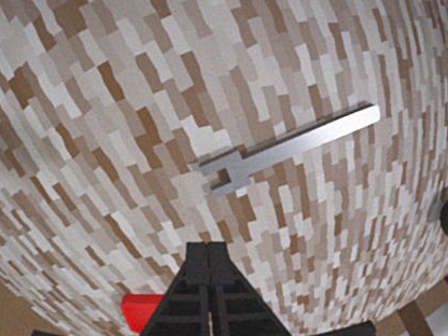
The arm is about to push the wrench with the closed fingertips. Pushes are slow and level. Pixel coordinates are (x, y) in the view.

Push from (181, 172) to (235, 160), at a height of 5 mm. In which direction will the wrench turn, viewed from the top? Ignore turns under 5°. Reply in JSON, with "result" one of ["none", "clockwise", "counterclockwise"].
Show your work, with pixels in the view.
In the view, it goes mostly right.
The center of mass is at (293, 144).
The push's line passes through the center of mass.
Pushing right, through the center of mass, slides it with almost no turn.
Answer: {"result": "none"}
